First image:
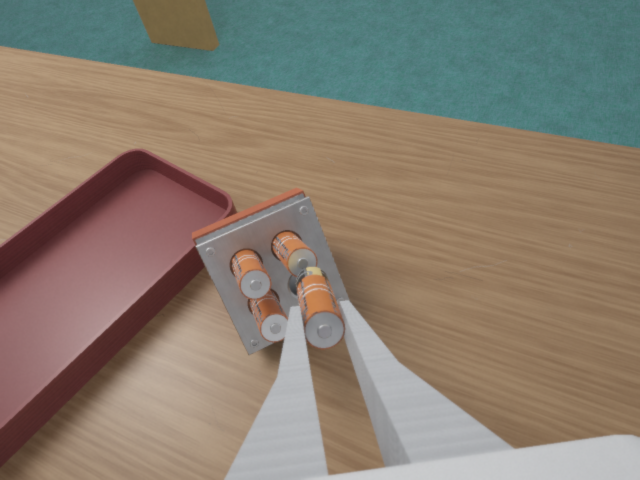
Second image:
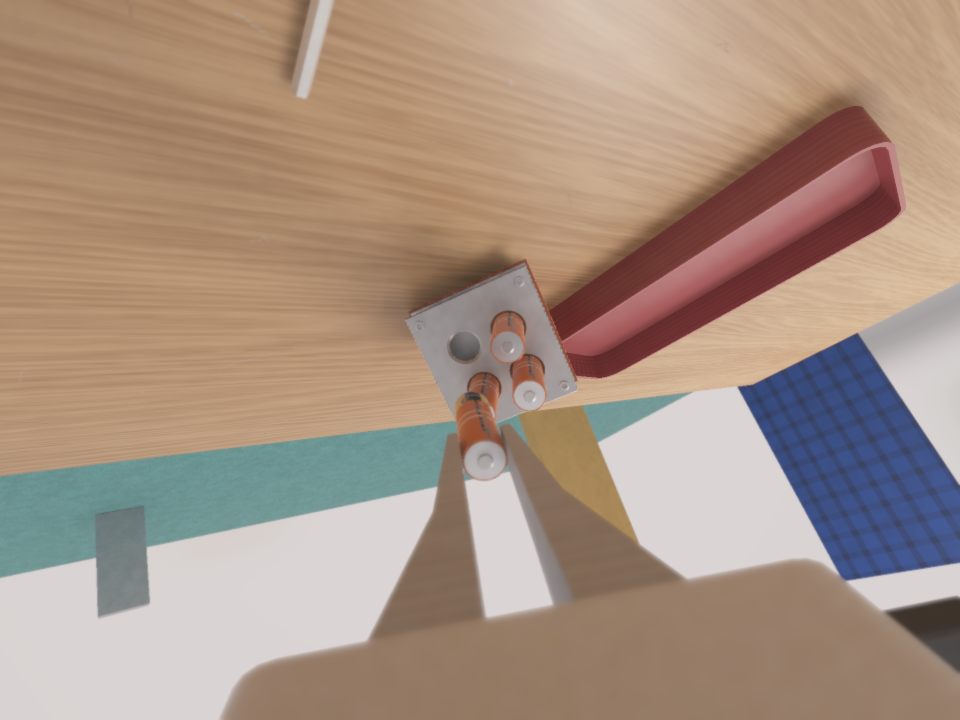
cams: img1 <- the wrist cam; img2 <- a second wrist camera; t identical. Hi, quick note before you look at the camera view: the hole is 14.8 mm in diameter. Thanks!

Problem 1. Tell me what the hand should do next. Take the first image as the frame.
Swing the gripped battery's rear end 9° to the right, pivoting on its leading end. Move the gripped battery 6 mm to the right and 14 mm toward the bottom of the picture. Then guide it straight in.
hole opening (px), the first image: x=303, y=284
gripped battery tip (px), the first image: x=312, y=282
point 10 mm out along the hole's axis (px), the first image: x=307, y=289
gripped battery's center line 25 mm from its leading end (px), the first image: x=317, y=303
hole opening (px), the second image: x=464, y=347
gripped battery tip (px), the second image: x=471, y=408
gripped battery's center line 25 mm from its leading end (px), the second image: x=477, y=430
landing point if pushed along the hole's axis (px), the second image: x=478, y=375
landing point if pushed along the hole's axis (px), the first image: x=291, y=258
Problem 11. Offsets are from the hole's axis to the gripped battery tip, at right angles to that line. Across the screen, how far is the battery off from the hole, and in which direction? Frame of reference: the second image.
10 mm to the right
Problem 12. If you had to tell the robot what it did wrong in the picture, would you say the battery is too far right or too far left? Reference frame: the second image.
I'd say it's too far right.
